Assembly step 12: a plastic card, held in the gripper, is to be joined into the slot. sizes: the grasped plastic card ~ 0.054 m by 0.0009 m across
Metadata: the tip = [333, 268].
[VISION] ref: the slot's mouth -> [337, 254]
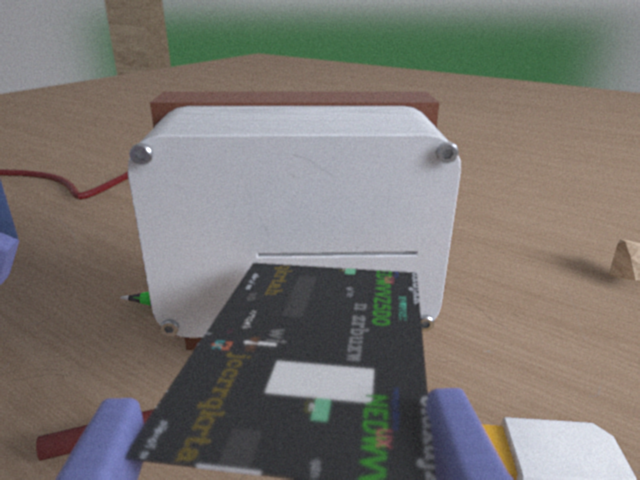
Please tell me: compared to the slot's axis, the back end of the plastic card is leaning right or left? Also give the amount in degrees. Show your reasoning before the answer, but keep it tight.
Tip at [333, 268]
50 mm back along its center line: [308, 354]
If it were straight, that would be at [346, 375]
The difference has a component of 34.7 px left
At about 4.22 px/mm, that's 34.7 / 4.22 = 8.2 mm
Its back end leans asin(8.2 / 50) = 9° that way, so its tip points right
=> 9 degrees left
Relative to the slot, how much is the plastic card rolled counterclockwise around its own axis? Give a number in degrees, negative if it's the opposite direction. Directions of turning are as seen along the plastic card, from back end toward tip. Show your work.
Across its tip, its midline runs from [257, 263] to [412, 273]
Matched to the slot, that would run from [257, 262] to [412, 273]
So it's rolled about 1° counterclockwise
=> 1
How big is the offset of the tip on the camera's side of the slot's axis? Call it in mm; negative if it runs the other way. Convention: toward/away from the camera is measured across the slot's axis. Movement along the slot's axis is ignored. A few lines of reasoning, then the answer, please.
Tip at [333, 268], slot at [337, 254]
Gap along the axis ≈ 8.0 mm
Pushed straight in, it lands at [331, 256]
Its miss has a component of 0.8 px away from the camera
Scale that way ≈ 2.55 px/mm
Offset = 0.8 / 2.55 = 0.3 mm
=> -0.3
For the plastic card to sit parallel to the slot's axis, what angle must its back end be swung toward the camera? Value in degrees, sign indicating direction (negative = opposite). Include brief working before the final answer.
Tip at [333, 268]
50 mm back along its center line: [308, 354]
If it were straight, that would be at [346, 375]
The difference has a component of 21.7 px toward the camera
At about 3.26 px/mm, that's 21.7 / 3.26 = 6.7 mm
Its back end leans asin(6.7 / 50) = 8° that way, so its tip points away from the camera
=> -8
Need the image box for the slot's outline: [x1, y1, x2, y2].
[260, 252, 413, 257]
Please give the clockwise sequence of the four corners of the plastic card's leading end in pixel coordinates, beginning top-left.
[257, 262], [412, 271], [412, 274], [257, 264]
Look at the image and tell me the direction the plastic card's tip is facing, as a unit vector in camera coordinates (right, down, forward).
[0.14, -0.35, 0.92]
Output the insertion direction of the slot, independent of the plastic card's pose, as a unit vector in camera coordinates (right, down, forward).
[-0.04, -0.46, 0.89]
